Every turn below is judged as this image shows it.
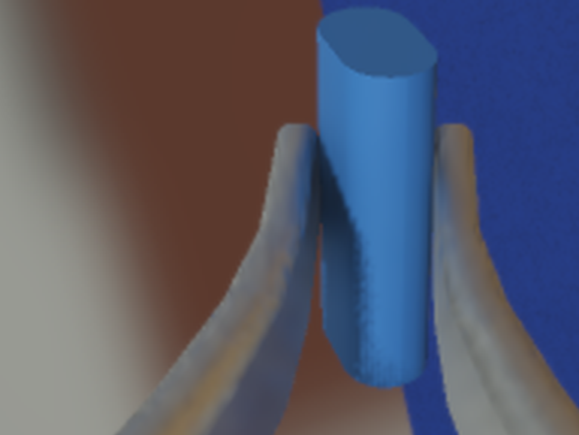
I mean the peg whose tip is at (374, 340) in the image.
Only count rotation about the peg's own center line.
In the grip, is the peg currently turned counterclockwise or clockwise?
counterclockwise

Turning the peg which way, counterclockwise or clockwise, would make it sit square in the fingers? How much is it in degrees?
clockwise, 23°
